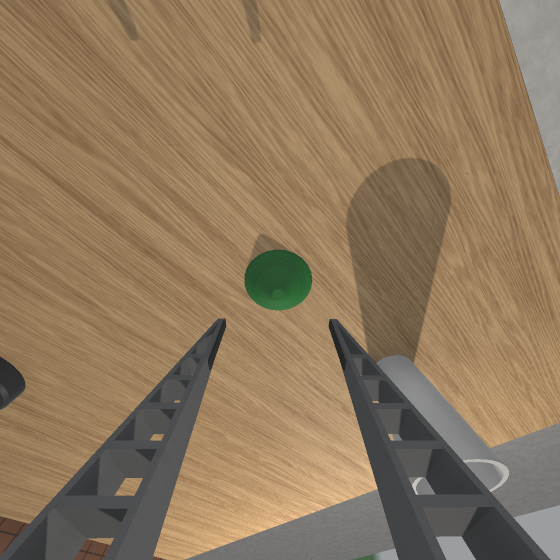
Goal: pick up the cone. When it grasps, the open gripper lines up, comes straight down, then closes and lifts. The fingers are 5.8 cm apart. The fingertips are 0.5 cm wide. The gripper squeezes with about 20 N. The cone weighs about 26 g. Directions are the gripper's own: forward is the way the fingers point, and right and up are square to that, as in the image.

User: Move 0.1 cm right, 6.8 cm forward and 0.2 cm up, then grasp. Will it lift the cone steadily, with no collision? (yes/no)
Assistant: no

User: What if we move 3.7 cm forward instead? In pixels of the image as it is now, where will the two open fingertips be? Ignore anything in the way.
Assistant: (237, 291) and (317, 291)

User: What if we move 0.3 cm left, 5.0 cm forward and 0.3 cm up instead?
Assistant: (236, 278) and (311, 279)
